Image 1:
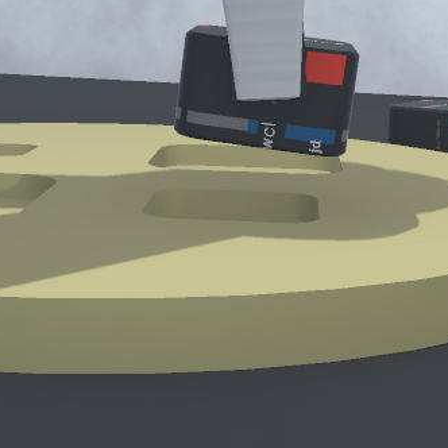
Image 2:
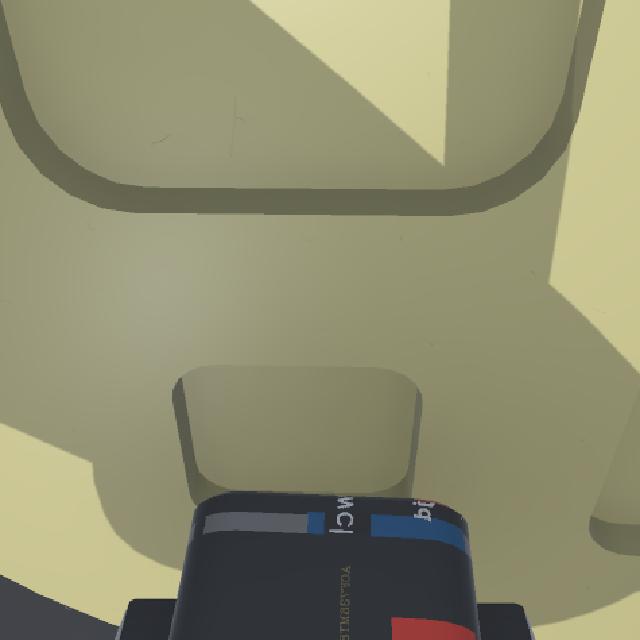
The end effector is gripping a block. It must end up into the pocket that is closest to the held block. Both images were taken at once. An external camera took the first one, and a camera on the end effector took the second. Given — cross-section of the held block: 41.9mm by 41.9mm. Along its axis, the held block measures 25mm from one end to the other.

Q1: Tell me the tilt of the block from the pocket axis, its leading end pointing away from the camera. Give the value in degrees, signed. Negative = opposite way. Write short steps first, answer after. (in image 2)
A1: Leading end at (329, 558)
10 mm back along its center line: (326, 621)
If it were straight, that would be at (328, 618)
The difference has a component of 3.6 px further from the camera
At about 3.33 px/mm, that's 3.6 / 3.33 = 1.1 mm
Its rear end leans asin(1.1 / 10) = 6° that way, so its leading end points nearer to the camera
So: -6
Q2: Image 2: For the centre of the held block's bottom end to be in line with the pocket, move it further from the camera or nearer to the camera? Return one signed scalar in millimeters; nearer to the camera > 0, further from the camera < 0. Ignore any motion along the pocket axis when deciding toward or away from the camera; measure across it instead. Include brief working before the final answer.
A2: Image 2: leading end at (329, 558), pocket at (298, 452)
Image 1: leading end at (259, 135), pocket at (232, 204)
Let g be the gap along the axis, d the offset away from image 2's camera, and s the offset to the right in image 2
s ≈ 6.1 mm
In image 2 it looks 16.8 mm out along the axis: 0.77 g + 0.64 d - 0.02 s = 16.8
In image 1 it looks 6.5 mm across the axis (right is positive): 1.0 d + 0.08 s = 6.5
Solving: g = 17.0 mm, d = 6.0 mm
So: 6.0
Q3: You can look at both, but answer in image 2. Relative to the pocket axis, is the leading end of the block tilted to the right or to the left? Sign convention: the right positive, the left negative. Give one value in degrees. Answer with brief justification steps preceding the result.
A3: Leading end at (329, 558)
10 mm back along its center line: (326, 621)
If it were straight, that would be at (328, 618)
The difference has a component of 1.3 px to the left
At about 6.45 px/mm, that's 1.3 / 6.45 = 0.2 mm
Its rear end leans asin(0.2 / 10) = 1° that way, so its leading end points to the right
So: 1
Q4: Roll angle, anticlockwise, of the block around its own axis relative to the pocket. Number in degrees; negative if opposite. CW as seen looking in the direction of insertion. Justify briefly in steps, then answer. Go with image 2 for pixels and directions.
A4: Across its leading end, its midline runs from (209, 553) to (451, 564)
Matched to the pocket, that would run from (209, 553) to (451, 564)
So it's rolled about 0°
So: 0
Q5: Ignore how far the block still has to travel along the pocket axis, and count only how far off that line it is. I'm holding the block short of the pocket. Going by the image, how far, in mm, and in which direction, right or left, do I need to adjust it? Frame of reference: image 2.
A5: 6.1 mm, left
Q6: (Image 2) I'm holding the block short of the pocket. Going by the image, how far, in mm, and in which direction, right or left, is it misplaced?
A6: 6.1 mm, right
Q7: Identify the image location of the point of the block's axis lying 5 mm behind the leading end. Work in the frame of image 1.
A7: (262, 116)
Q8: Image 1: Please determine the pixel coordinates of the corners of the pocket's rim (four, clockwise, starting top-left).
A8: (158, 187), (317, 193), (320, 224), (137, 216)
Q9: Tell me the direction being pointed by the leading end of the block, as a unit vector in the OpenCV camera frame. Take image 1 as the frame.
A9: [-0.11, 0.99, 0.13]
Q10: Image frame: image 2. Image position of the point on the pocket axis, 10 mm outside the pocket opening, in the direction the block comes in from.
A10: (295, 499)
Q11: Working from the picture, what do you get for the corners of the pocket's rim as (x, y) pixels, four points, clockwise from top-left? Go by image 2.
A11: (165, 363), (427, 368), (408, 525), (194, 520)
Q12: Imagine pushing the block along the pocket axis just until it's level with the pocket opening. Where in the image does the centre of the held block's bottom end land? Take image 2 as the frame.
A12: (330, 475)
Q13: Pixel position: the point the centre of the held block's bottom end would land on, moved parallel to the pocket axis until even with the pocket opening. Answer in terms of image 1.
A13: (258, 201)
